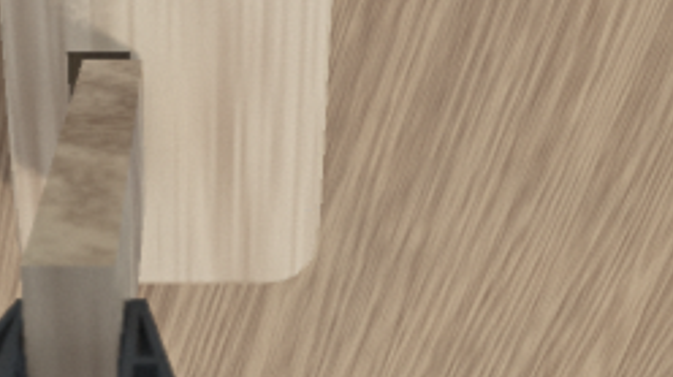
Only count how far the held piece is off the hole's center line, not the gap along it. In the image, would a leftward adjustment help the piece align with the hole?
Yes
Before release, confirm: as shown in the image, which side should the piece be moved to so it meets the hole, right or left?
Left
